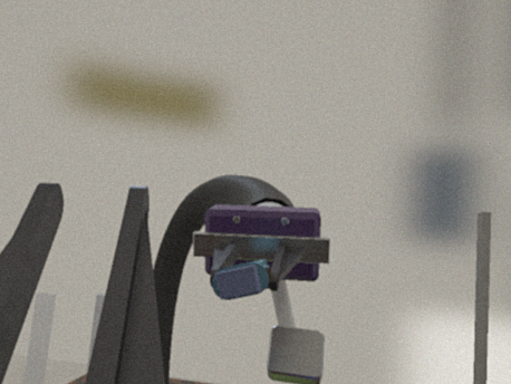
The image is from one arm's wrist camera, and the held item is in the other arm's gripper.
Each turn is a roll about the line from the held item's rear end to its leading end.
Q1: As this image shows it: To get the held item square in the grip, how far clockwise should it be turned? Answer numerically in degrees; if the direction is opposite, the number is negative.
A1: 15
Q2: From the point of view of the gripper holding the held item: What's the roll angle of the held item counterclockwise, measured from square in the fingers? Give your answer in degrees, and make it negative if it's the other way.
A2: -15
